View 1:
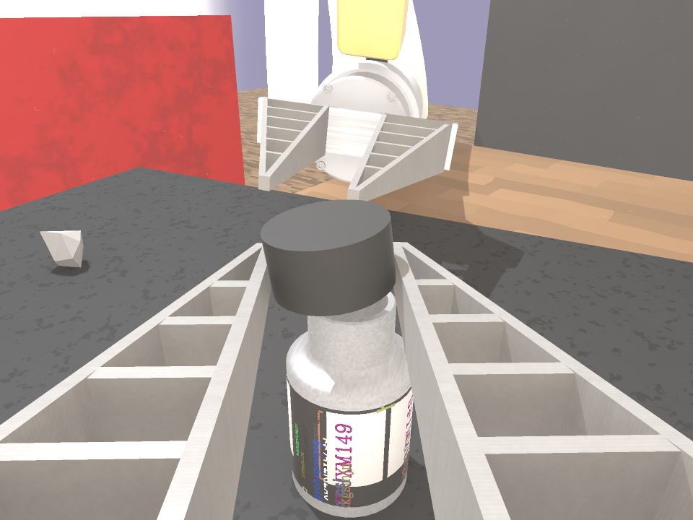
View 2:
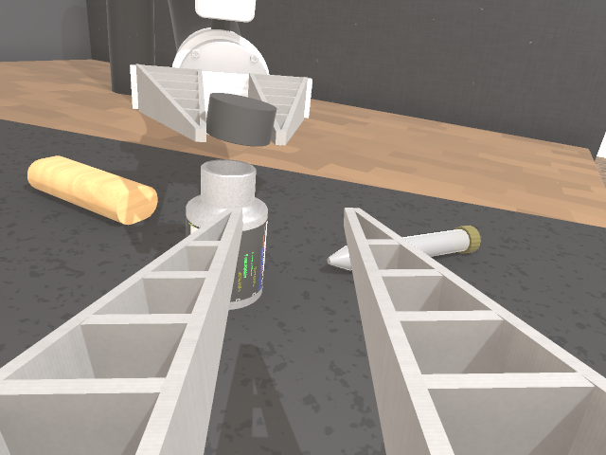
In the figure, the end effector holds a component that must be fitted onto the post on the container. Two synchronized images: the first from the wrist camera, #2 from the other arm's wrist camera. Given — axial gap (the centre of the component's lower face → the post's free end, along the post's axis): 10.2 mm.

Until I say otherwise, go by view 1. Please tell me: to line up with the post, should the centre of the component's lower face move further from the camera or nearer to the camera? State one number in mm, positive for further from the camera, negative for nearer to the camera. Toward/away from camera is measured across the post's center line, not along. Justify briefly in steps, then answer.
View 1: bottom at x=334, y=283, post at x=351, y=299
View 2: bottom at x=237, y=136, post at x=228, y=167
Let g be the gap along the axis, d the offset away from view 1's camera, and s the offset to the right in view 1
s ≈ -4.0 mm
In view 1 it looks 3.4 mm out along the axis: 0.86 g + 0.5 d + 0.01 s = 3.4
In view 2 it looks 13.0 mm out along the axis: 0.95 g - 0.31 d - 0.02 s = 13.0
Solving: g = 10.1 mm, d = -10.6 mm
So: 10.6
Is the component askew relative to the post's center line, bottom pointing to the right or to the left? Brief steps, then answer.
Bottom at x=334, y=283
10 mm back along its center line: x=328, y=242
If it were straight, that would be at x=334, y=242
The difference has a component of 6.1 px to the left
At about 4.68 px/mm, that's 6.1 / 4.68 = 1.3 mm
Its rear end leans asin(1.3 / 10) = 7° that way, so its bottom points to the right
So: Right
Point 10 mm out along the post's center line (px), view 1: x=352, y=263
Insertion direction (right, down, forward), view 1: [0.00, 0.90, 0.44]
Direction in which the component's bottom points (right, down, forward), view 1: [0.13, 0.89, 0.44]
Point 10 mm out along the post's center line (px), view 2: x=229, y=143
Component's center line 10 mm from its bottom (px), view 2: x=242, y=112
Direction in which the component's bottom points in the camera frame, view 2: [-0.22, 0.90, 0.38]
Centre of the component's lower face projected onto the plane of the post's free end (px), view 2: x=237, y=159
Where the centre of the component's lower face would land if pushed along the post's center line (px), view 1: x=334, y=322
